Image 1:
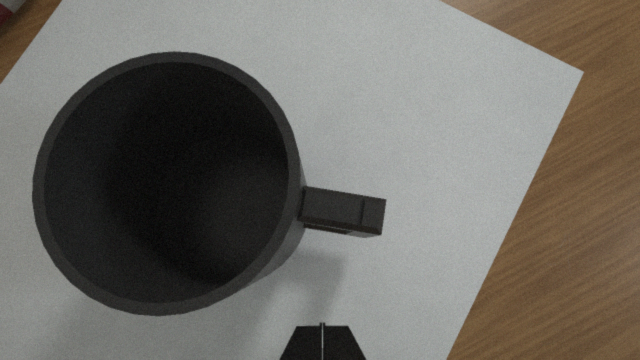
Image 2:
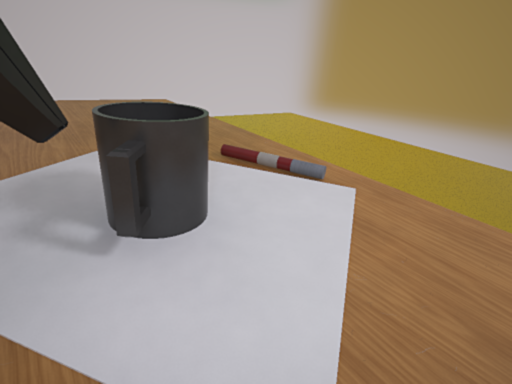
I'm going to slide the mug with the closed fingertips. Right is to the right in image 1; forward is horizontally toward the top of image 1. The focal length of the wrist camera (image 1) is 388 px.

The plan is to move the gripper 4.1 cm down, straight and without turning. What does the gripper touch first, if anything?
Nothing
